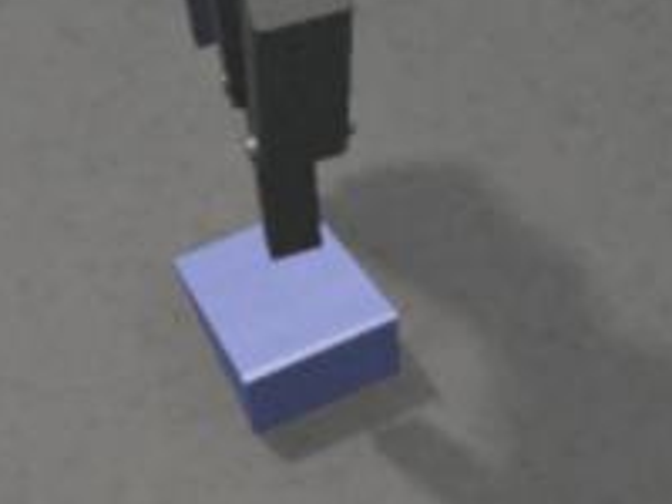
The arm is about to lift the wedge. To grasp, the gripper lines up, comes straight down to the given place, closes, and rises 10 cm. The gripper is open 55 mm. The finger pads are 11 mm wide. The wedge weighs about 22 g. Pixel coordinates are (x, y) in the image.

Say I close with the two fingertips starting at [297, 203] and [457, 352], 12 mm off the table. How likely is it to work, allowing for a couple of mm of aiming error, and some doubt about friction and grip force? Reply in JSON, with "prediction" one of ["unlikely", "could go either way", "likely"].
{"prediction": "unlikely"}
